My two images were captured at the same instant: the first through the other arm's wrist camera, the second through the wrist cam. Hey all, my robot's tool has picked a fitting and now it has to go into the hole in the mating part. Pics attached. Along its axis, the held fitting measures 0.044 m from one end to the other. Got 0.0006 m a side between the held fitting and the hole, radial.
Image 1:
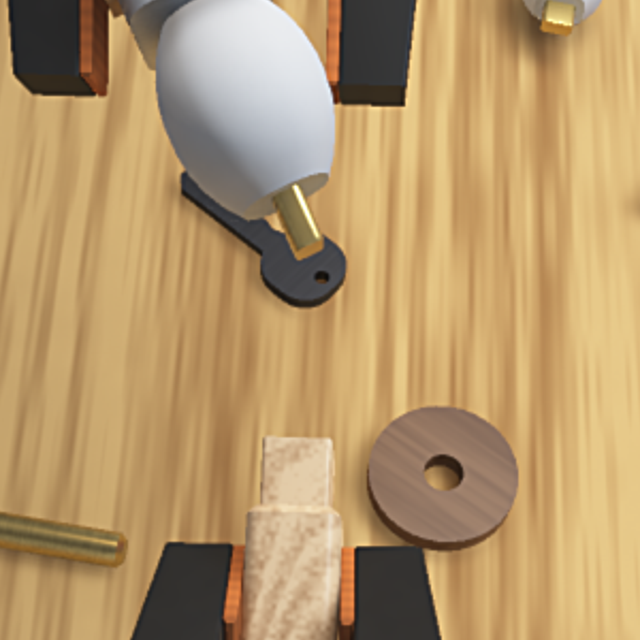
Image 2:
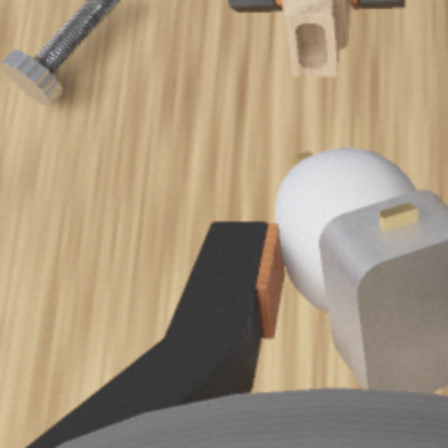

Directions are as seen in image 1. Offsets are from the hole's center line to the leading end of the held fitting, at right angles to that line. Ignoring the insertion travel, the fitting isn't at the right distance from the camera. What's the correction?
Bring it closer to the camera.
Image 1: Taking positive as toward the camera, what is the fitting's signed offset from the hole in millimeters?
-4 mm
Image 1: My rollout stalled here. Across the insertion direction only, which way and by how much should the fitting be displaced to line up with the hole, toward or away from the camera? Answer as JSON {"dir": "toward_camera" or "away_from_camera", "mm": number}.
{"dir": "toward_camera", "mm": 4}
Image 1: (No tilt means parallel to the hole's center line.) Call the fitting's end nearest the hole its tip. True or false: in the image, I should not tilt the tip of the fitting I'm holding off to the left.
False
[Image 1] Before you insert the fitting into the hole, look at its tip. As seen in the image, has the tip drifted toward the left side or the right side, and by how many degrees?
The right side, 27.5 degrees
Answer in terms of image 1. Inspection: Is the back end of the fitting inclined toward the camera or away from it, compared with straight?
The back end is inclined 13.1° toward the camera.
